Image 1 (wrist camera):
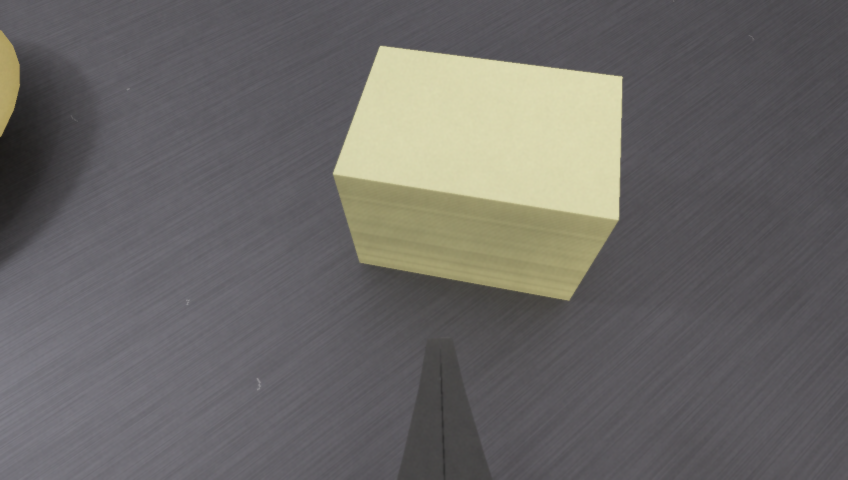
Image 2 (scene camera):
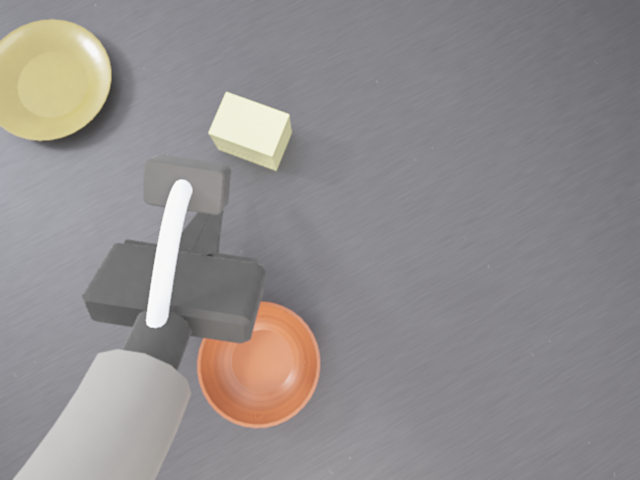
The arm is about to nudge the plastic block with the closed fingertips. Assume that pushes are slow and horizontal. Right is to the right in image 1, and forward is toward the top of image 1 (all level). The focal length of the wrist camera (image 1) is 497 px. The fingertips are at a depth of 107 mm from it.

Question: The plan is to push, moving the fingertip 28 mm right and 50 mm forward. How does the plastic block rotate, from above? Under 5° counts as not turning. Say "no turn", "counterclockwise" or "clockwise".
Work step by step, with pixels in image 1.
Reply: The push goes from [439, 351] to [542, 164].
In image 1, it goes mostly up.
The center of mass is at [478, 178]. Projected to the push's height, it's at [484, 133].
The push's line passes right of the center of mass.
Pushing up, right of the center of mass, turns it counterclockwise.
Answer: counterclockwise

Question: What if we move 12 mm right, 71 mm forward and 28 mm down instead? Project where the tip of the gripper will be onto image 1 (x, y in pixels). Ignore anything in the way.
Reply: [472, 165]
